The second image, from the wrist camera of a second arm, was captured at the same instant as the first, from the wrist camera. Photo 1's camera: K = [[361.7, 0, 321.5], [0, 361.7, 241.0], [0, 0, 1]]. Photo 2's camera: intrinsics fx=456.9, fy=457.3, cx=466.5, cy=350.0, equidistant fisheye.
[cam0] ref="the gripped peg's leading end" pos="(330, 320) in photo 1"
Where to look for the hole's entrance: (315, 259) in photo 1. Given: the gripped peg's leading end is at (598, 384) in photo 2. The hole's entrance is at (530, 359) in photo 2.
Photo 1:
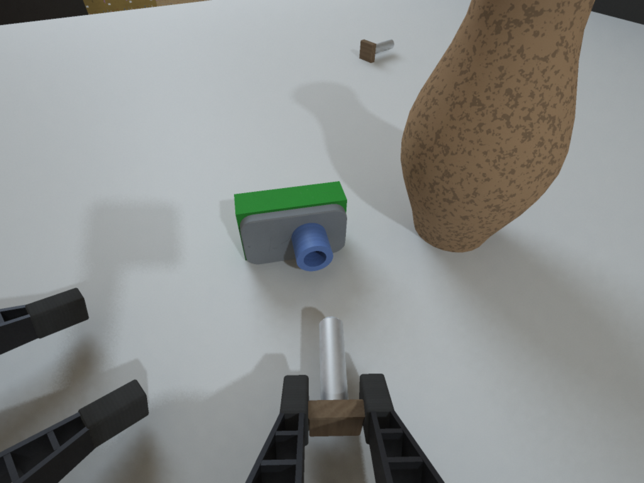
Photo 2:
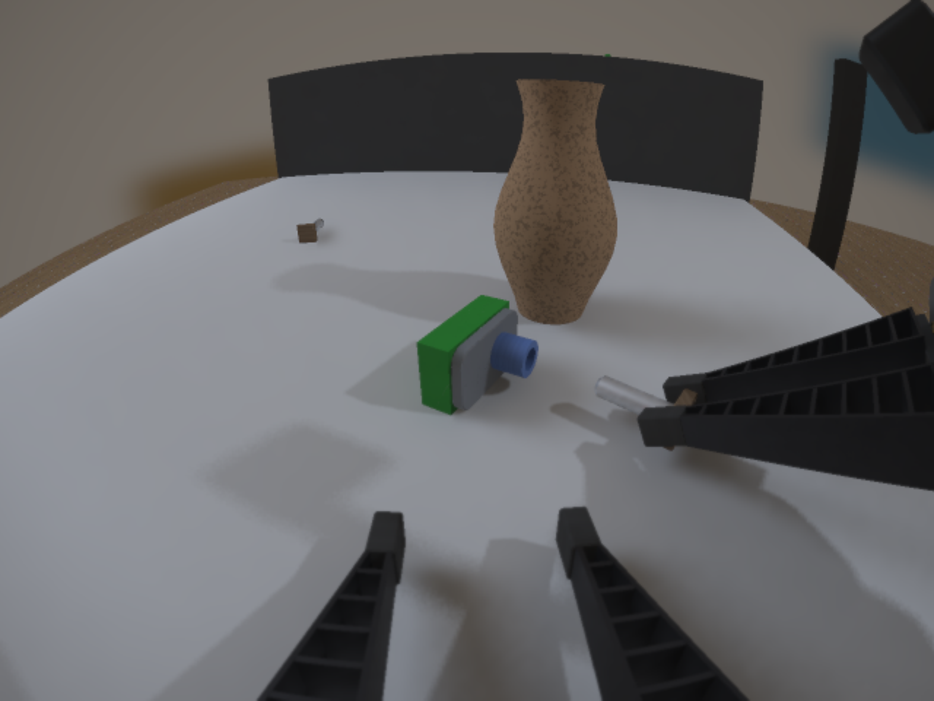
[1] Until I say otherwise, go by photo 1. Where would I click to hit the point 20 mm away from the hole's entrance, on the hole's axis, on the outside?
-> (323, 292)
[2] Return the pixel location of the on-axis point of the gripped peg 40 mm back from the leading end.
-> (335, 420)
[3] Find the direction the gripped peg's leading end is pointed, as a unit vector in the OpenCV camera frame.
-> [-0.02, -0.72, 0.69]
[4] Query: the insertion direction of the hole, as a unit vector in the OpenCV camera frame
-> [-0.21, -0.70, 0.68]
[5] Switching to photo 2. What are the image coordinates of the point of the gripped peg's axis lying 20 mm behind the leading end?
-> (638, 401)
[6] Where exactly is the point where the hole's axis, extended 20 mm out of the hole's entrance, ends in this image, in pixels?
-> (571, 371)
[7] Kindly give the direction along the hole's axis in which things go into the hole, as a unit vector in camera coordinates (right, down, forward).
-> [-0.86, -0.26, 0.45]
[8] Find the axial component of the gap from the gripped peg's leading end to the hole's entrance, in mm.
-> 33 mm
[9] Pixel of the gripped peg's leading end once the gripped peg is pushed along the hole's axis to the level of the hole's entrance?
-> (530, 364)
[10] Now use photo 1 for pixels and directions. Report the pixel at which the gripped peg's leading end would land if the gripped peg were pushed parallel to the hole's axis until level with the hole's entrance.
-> (315, 262)
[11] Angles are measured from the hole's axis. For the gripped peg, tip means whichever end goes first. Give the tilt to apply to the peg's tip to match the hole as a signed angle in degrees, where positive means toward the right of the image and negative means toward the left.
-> -10.7°
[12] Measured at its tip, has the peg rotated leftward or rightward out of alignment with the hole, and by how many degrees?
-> Rightward, 10.7°
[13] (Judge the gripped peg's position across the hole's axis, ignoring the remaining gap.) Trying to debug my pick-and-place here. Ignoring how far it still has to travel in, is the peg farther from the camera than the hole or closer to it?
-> Farther
